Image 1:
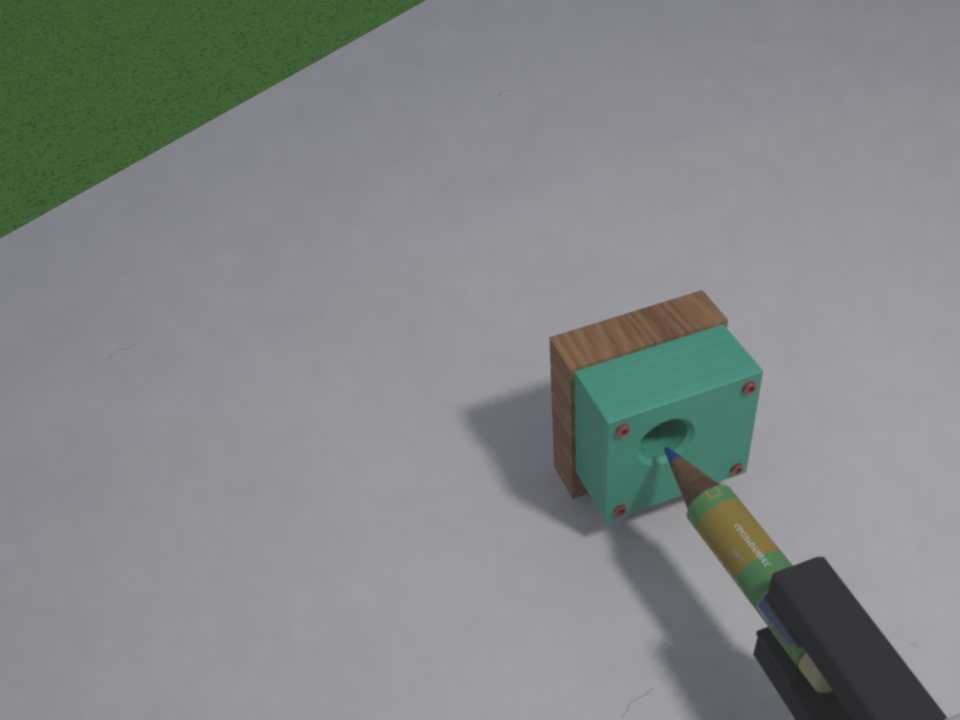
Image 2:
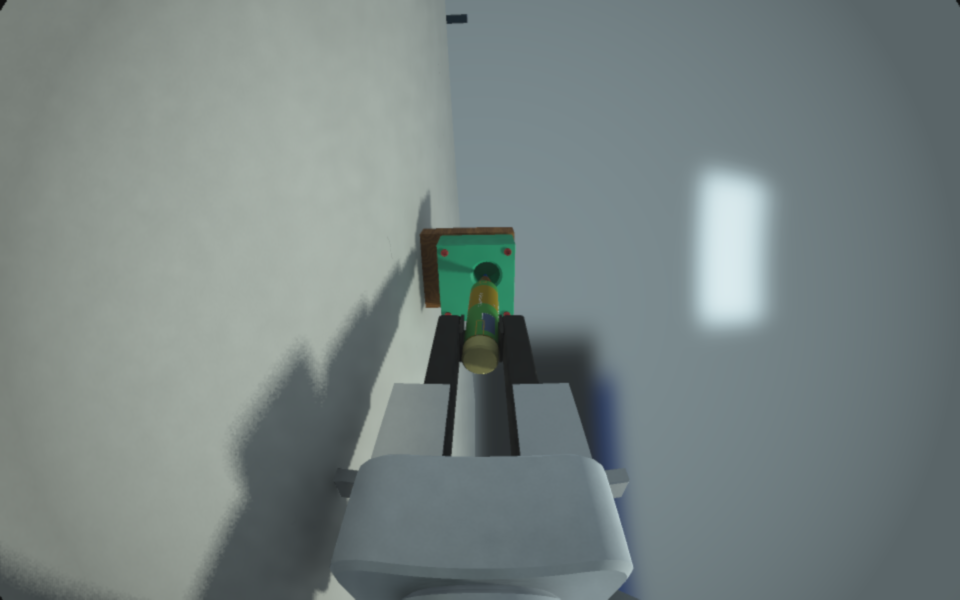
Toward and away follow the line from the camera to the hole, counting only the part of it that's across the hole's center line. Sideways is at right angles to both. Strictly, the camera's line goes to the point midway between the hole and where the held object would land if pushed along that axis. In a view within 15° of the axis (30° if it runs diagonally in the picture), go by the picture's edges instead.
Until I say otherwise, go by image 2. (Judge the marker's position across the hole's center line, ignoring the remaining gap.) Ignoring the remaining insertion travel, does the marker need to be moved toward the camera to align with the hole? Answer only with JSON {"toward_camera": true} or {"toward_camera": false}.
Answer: {"toward_camera": false}

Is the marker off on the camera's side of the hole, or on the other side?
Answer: the camera's side

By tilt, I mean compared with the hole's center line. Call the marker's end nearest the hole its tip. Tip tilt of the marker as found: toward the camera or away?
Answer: As found, the tip is tilted 4° toward the camera.

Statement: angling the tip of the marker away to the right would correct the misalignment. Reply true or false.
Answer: false

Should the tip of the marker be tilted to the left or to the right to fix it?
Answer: The tip should be tilted to the left.

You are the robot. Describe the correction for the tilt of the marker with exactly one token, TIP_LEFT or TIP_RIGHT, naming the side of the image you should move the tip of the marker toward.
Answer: TIP_LEFT

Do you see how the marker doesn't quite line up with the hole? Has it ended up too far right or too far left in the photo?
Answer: It's ended up too far left.
